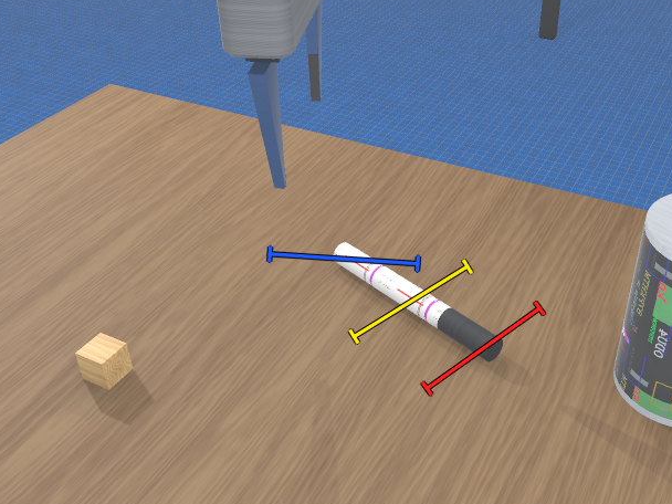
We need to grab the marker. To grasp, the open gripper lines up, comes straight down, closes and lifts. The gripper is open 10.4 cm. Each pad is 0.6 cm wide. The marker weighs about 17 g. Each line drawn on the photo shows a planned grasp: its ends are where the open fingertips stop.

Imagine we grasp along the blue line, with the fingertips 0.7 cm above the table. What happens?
It slips out as the fingers close.
